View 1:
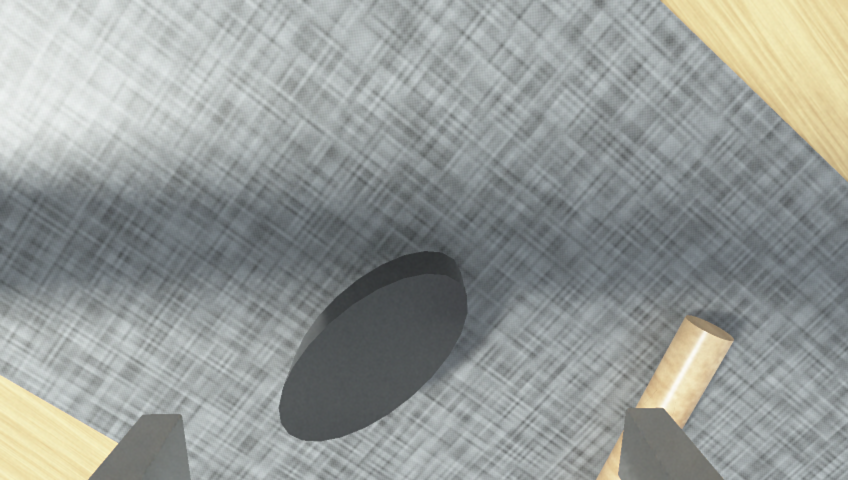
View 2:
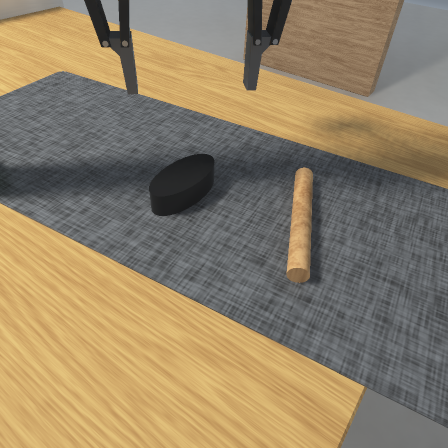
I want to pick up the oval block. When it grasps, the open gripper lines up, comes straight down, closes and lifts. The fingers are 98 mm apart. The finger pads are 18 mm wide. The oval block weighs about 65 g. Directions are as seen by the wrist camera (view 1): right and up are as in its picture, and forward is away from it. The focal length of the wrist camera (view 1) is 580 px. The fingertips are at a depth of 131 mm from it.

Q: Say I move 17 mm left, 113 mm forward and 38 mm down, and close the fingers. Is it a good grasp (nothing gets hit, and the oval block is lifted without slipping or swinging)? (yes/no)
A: no
